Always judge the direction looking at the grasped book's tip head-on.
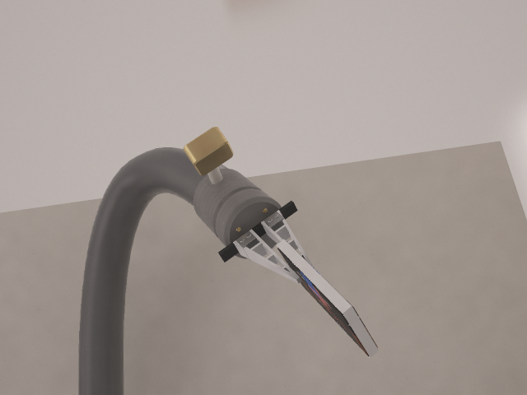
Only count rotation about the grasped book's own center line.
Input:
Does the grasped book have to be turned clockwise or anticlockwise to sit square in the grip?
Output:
clockwise
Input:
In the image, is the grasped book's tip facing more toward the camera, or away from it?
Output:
toward
